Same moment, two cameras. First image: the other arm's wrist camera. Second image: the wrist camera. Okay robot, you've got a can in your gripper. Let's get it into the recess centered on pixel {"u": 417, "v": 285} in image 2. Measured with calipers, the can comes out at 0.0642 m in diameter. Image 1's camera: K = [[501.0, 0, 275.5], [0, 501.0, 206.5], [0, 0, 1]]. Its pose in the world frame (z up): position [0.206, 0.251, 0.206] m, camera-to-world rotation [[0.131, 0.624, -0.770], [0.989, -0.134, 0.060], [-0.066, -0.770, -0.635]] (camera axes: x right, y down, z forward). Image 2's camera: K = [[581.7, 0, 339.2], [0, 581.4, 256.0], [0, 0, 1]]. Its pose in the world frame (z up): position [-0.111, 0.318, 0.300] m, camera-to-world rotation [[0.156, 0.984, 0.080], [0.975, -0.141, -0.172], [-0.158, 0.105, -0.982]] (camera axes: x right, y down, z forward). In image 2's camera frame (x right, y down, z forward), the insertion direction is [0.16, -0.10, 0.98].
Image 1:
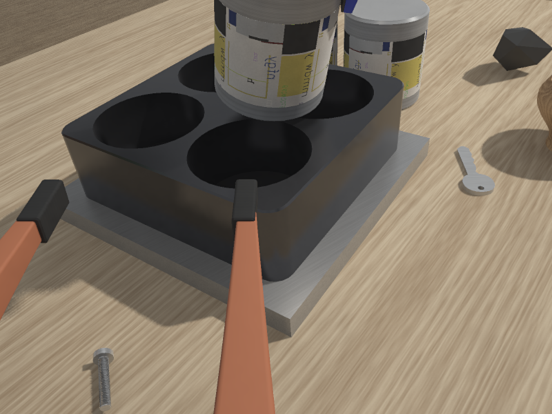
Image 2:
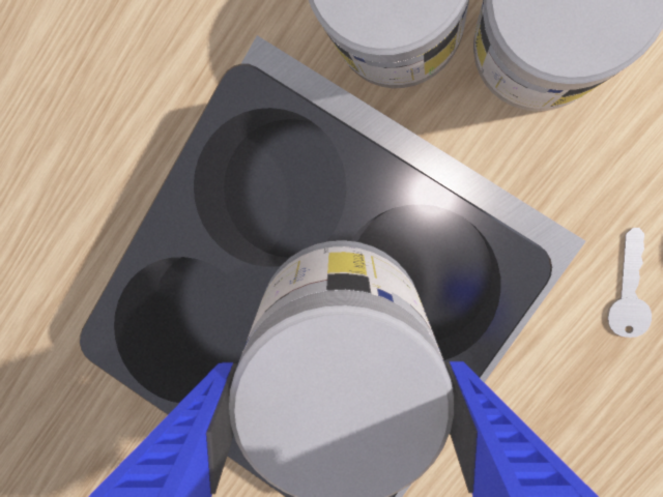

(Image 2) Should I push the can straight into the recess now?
No. Swing the can's back end 9 degrees left and 10 degrees up in the image, pivoting on its leading end. Shift the can 30 mm right and 12 mm up in the image. Then guide it straight in.
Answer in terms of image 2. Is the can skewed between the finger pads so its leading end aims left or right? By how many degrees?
0 degrees
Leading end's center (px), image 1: (269, 88)
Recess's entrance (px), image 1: (319, 92)
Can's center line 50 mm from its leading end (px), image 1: (276, 8)
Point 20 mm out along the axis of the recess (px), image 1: (319, 61)
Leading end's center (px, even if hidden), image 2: (341, 316)
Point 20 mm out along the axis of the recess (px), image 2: (416, 293)
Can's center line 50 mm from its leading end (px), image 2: (341, 373)
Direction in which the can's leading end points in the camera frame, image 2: [0.00, -0.27, 0.96]
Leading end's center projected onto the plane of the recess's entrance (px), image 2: (344, 311)
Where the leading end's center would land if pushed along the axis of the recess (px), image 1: (270, 103)
